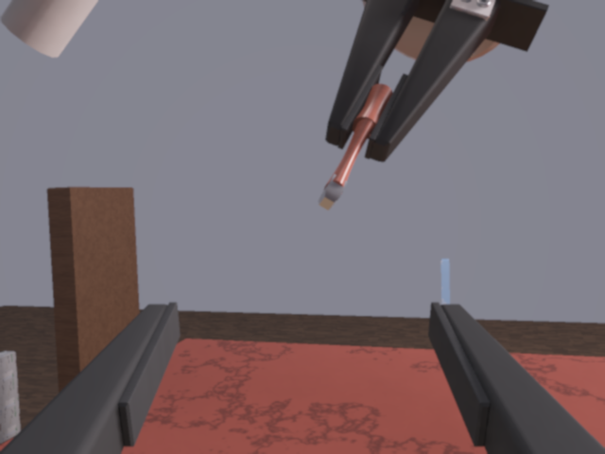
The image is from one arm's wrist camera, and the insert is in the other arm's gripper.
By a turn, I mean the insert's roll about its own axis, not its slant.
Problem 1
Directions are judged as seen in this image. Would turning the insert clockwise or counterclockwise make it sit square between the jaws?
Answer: Counterclockwise

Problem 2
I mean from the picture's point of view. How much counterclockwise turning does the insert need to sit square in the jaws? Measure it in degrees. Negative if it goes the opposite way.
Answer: 16

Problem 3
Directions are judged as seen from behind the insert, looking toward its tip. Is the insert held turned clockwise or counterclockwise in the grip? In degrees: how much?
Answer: 16° counterclockwise

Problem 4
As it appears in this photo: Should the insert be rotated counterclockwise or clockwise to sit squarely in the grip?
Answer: Counterclockwise
